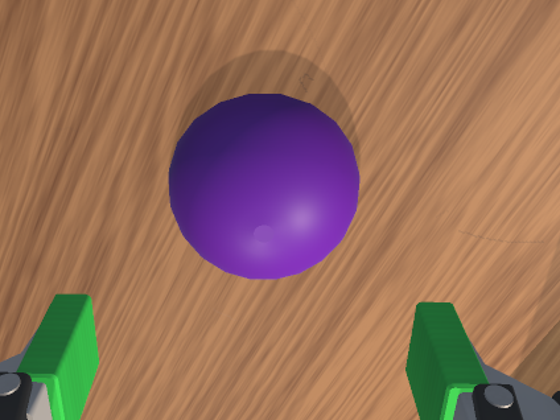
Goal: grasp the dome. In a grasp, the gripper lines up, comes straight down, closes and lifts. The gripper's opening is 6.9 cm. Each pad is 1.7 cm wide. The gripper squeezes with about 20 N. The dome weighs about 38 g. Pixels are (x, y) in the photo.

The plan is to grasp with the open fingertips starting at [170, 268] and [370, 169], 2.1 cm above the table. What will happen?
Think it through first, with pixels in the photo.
Way in: clear.
The fingers overlap it by 1.1 cm from their tips.
They meet a corner or a slope.
That's too steep for friction to hold.
Answer: It slips out of the fingers as they lift.
